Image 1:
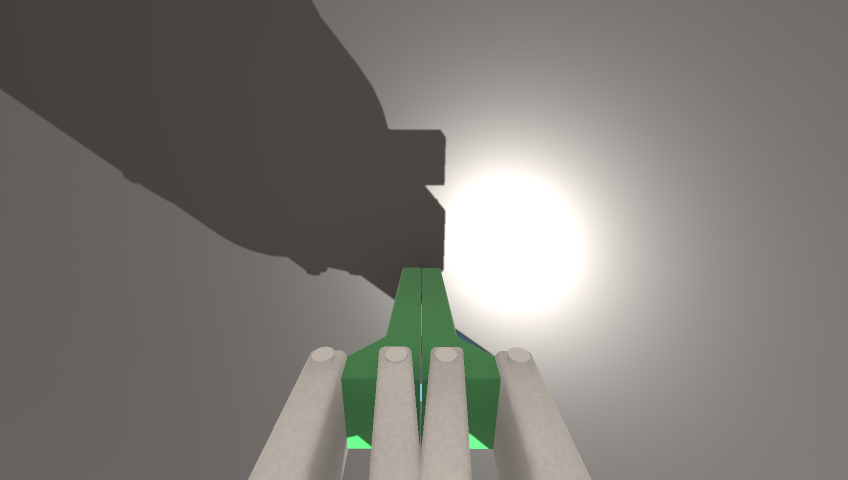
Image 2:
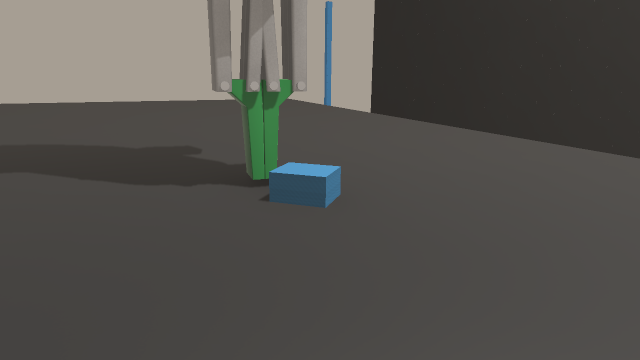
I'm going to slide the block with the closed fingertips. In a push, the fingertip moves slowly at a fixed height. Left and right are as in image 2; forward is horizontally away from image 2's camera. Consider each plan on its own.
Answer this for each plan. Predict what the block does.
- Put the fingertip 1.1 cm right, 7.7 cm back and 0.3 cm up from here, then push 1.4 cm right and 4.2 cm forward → It slides along with almost no turn.
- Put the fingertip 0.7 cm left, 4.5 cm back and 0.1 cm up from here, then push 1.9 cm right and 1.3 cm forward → It slides, and turns clockwise by about 10° (seen from above).
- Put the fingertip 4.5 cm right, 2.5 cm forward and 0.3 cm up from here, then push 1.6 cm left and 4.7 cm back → It slides along with almost no turn.
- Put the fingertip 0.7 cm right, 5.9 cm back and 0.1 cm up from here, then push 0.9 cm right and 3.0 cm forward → It slides, and turns clockwise by about 45° (seen from above).
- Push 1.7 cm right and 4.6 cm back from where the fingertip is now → It slides, and turns counterclockwise by about 35° (seen from above).
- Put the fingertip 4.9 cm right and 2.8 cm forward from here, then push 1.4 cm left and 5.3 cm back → It slides, and turns clockwise by about 35° (seen from above).
